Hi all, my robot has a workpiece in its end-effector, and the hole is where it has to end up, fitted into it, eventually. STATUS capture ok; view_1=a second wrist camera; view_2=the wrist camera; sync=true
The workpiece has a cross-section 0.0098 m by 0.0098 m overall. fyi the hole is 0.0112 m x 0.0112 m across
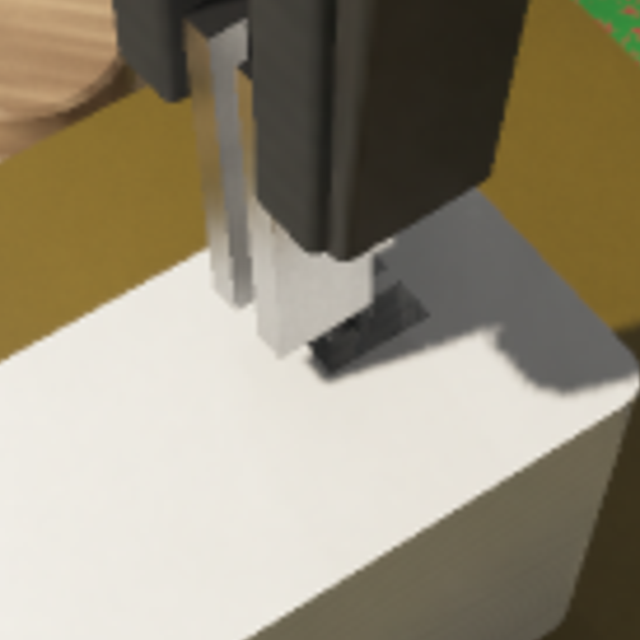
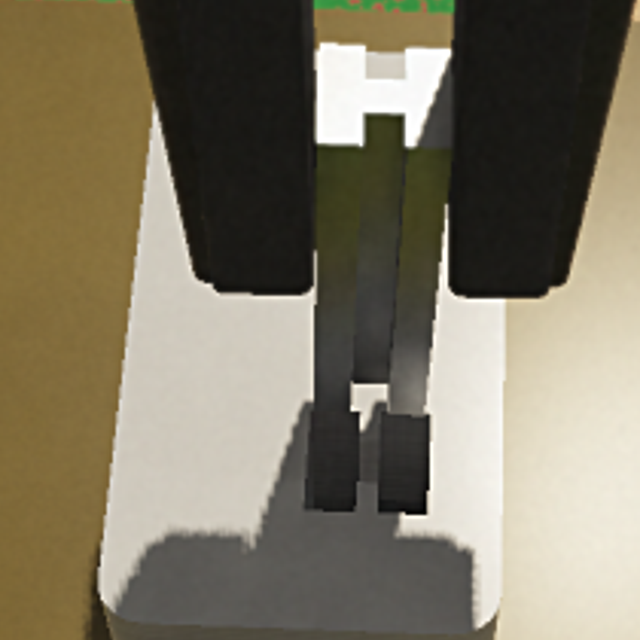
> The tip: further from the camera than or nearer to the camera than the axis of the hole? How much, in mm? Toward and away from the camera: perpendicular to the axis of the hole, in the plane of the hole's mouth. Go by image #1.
Nearer, 3.6 mm

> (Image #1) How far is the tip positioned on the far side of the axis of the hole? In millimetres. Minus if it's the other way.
-3.6

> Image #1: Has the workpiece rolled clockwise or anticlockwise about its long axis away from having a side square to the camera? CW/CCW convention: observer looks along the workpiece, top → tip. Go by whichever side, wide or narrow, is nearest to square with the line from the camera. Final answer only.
Anticlockwise

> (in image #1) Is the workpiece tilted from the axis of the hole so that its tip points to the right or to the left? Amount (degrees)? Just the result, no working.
Right, 2 degrees

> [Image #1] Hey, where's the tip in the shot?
(292, 296)

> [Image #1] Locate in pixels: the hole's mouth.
(345, 302)

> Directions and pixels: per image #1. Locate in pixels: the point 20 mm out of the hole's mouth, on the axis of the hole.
(353, 131)

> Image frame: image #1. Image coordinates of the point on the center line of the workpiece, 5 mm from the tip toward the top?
(289, 254)

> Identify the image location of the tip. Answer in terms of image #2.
(369, 369)

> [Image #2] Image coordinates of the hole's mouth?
(368, 461)

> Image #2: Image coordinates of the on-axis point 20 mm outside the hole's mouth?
(368, 296)

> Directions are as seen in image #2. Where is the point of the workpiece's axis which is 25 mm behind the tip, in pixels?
(383, 128)

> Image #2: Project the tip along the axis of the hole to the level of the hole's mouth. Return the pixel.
(369, 408)

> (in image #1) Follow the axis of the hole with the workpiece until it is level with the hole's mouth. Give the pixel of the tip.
(292, 334)
